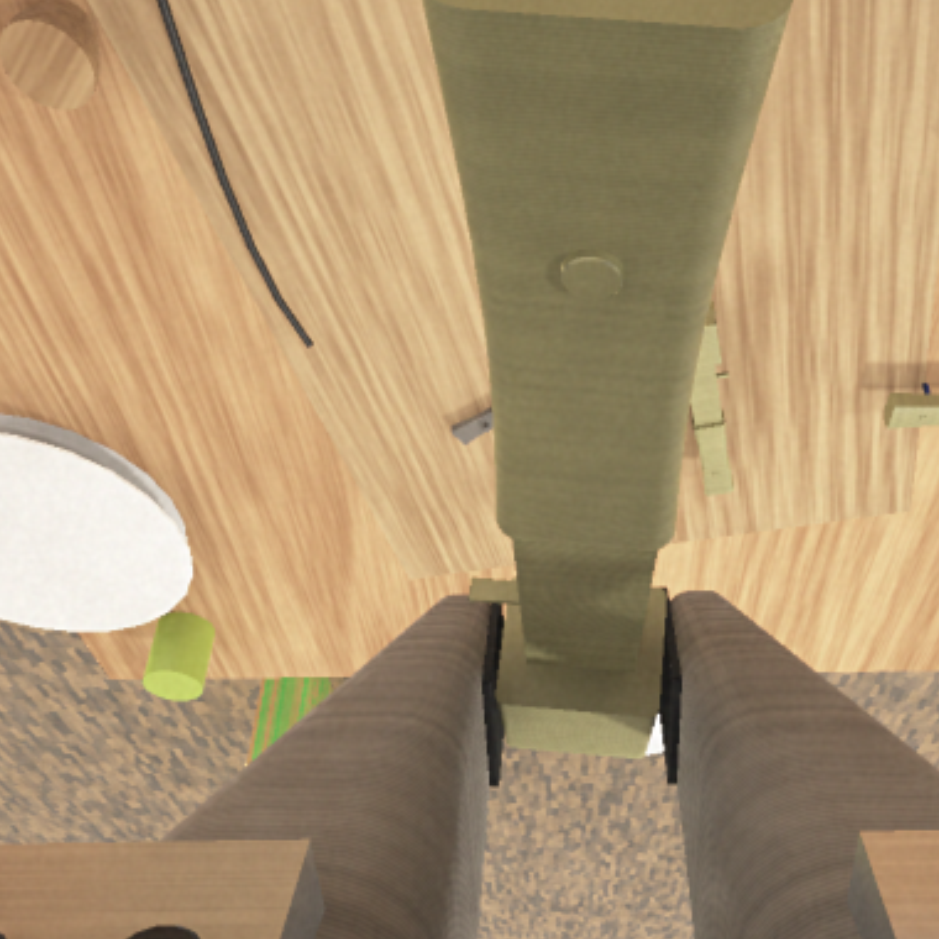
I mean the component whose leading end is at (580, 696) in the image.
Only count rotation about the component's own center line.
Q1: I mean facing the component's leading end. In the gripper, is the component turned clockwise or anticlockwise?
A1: anticlockwise
